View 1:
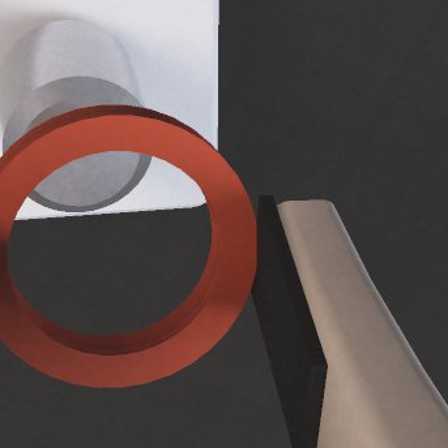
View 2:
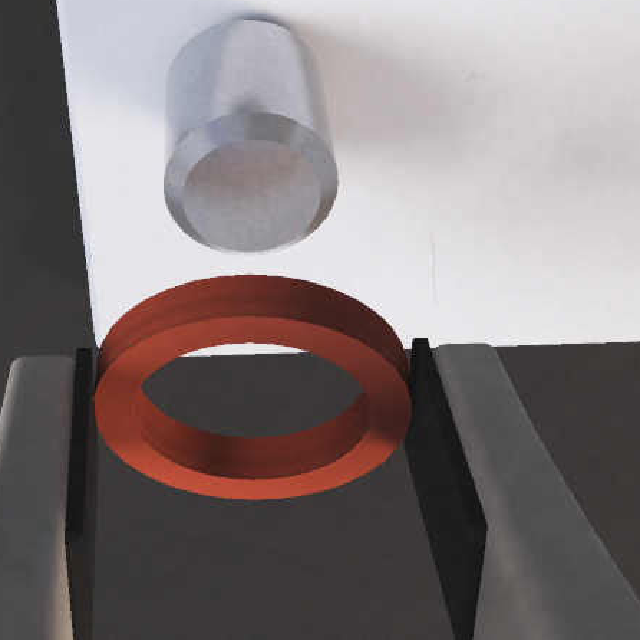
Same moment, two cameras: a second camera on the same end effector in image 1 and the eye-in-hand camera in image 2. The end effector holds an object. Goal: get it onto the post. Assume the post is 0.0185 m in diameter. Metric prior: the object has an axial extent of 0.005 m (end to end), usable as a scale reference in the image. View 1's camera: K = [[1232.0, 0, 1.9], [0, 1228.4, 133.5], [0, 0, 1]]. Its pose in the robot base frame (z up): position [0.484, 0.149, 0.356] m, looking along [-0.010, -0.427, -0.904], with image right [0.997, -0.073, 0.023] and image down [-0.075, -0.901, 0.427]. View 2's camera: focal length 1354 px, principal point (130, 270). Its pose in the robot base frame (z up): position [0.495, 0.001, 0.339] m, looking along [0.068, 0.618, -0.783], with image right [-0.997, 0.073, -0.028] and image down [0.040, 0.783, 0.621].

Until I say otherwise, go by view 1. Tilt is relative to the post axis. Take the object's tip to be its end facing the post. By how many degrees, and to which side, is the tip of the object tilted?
4° to the left

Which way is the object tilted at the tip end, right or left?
Left
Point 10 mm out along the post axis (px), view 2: (255, 256)
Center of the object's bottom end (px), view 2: (250, 372)
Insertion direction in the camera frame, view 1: [-0.02, -0.43, 0.90]
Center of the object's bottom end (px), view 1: (108, 239)

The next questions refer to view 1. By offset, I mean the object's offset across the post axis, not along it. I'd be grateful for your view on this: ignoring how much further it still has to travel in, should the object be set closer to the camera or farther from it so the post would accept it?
farther
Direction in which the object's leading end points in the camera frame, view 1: [-0.05, -0.25, 0.97]

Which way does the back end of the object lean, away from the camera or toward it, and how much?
Toward the camera, 10 degrees.

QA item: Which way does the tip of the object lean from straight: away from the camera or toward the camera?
The tip leans 10° away from the camera.

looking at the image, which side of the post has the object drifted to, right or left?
right
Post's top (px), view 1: (79, 153)
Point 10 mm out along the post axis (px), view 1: (86, 192)
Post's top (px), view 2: (251, 197)
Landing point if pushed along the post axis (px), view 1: (87, 136)
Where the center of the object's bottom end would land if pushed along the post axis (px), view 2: (241, 215)
